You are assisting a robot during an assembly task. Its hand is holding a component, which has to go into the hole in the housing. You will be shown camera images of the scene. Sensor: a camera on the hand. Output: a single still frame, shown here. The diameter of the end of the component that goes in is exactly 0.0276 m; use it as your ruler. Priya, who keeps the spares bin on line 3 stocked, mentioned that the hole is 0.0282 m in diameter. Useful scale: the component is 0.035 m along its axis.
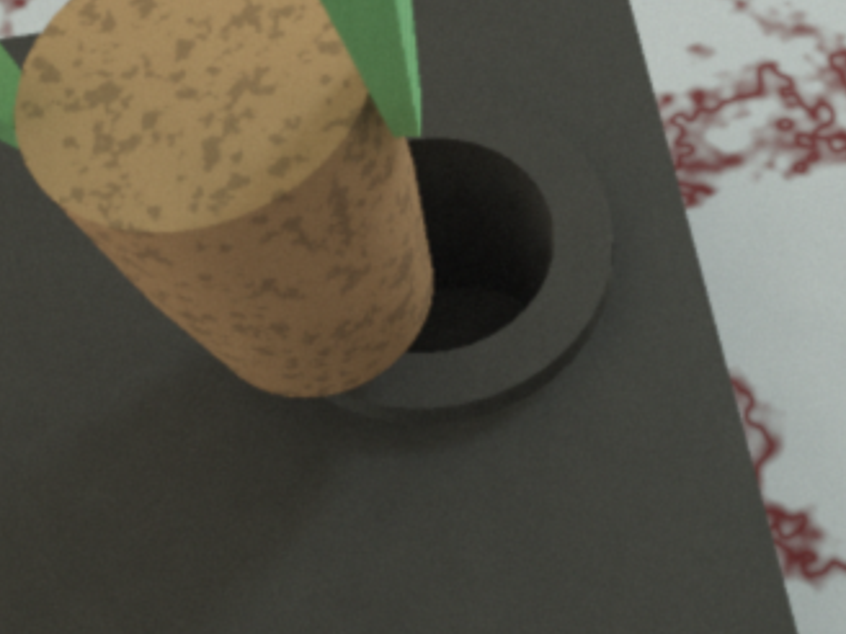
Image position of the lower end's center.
(319, 293)
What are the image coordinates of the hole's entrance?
(429, 241)
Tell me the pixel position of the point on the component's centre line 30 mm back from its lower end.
(214, 111)
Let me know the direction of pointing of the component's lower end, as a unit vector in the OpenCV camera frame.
[0.12, 0.41, 0.91]
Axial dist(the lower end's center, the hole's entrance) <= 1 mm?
No
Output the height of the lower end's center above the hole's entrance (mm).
8.7 mm
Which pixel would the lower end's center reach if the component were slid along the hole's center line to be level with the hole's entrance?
(335, 333)
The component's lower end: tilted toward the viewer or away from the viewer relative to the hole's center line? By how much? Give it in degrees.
Toward, 1.9°
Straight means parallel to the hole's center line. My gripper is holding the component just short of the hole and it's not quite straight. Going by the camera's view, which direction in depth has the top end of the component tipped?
Away from the camera
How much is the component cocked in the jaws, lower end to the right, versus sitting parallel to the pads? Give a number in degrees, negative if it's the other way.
+5.1
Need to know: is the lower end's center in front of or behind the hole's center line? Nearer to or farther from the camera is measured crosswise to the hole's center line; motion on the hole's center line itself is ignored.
In front
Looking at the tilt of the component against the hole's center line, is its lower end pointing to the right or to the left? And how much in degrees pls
Right, 4.7°
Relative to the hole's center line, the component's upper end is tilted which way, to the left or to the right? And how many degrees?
Left, 4.7°
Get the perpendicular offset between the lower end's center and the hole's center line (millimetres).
15.1 mm
